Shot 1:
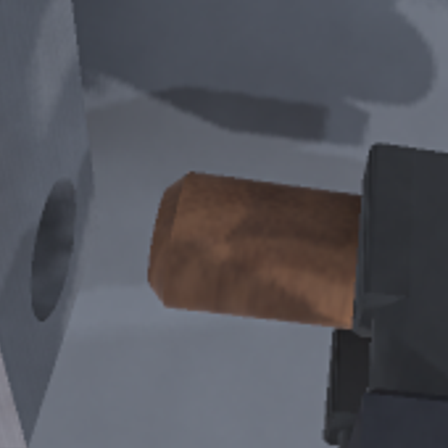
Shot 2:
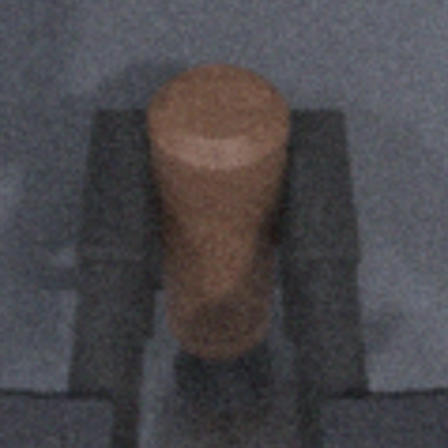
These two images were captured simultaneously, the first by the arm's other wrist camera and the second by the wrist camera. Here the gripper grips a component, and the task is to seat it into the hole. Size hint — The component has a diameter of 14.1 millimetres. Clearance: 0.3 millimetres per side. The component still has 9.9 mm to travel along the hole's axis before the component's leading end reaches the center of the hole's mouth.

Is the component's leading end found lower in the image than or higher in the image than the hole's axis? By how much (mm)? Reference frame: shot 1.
higher, 2.0 mm
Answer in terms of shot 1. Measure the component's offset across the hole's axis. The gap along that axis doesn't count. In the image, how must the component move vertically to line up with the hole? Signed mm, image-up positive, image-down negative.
-2.0 mm
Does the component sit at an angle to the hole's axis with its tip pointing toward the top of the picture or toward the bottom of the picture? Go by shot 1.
up
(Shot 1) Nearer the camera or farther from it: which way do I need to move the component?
Nearer the camera.
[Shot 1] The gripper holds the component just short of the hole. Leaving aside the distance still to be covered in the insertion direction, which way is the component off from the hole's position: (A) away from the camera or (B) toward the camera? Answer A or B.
A
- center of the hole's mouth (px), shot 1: (55, 247)
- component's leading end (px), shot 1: (159, 236)
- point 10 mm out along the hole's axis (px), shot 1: (156, 255)
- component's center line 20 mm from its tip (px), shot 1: (350, 260)
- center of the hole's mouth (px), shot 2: (224, 366)
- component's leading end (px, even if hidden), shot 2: (218, 320)
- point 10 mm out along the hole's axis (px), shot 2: (221, 333)
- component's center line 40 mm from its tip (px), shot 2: (218, 130)
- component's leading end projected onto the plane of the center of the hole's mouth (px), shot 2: (221, 353)
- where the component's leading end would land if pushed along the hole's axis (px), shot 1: (60, 227)
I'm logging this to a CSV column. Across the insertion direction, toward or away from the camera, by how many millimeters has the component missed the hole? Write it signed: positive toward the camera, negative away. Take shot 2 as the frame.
-2.1
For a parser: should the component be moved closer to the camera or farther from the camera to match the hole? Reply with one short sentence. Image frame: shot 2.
It should be moved closer to the camera.
